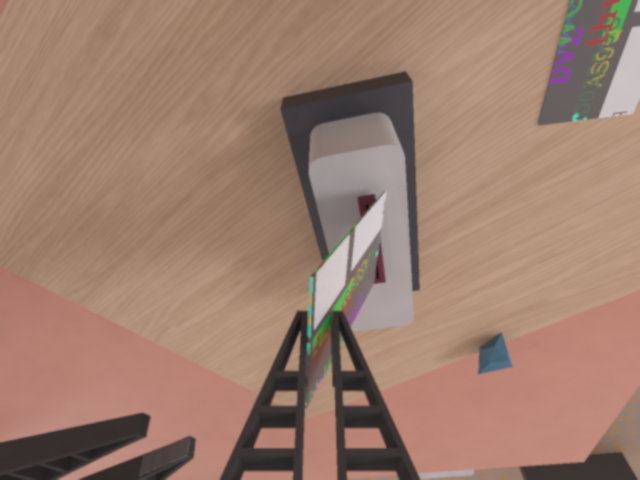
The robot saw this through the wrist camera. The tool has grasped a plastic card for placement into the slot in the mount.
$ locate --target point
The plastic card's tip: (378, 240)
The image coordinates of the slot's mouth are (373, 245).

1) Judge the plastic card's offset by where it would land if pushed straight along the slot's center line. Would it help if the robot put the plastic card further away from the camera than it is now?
Yes

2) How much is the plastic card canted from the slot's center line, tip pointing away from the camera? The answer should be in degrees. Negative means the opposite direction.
19

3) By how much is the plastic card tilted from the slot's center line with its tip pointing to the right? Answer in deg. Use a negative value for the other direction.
19

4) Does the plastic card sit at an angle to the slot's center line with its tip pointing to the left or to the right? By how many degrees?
Right, 19 degrees

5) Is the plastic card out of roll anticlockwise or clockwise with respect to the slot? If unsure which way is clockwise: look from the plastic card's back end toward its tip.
Clockwise
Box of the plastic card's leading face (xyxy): [372, 193, 386, 282]
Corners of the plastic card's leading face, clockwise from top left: (384, 193), (386, 193), (373, 282), (372, 282)
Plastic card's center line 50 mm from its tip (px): (346, 290)
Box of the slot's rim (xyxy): [365, 205, 379, 279]
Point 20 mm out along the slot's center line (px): (377, 271)
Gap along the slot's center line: 7.3 mm
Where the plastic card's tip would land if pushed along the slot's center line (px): (377, 231)
